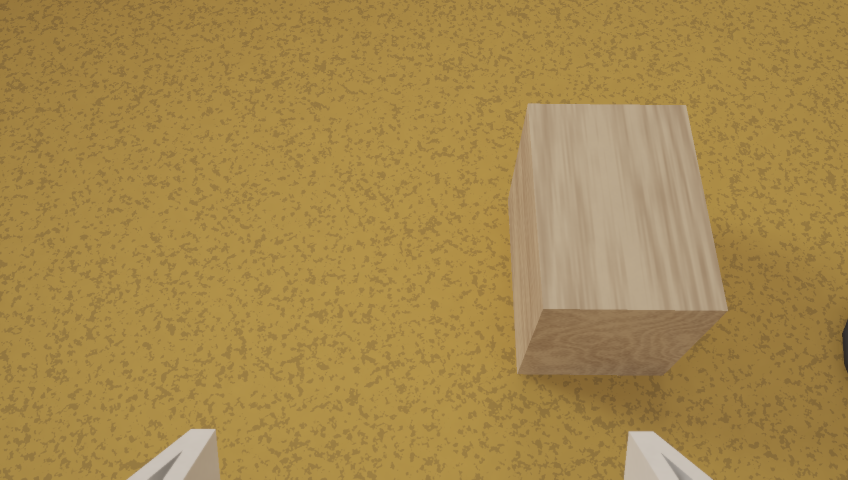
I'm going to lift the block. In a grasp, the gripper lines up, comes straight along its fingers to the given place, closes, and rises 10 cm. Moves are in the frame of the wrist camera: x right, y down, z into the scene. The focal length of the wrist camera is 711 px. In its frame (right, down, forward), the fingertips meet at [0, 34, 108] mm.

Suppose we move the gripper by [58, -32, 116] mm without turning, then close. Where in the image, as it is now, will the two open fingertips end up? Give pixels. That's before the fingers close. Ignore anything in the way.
[508, 245] and [705, 246]

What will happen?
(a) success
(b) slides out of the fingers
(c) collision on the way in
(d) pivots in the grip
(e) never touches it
a

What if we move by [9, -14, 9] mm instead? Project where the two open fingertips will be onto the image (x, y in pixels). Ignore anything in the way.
[291, 358] and [665, 360]

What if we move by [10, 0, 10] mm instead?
[294, 440] and [666, 442]
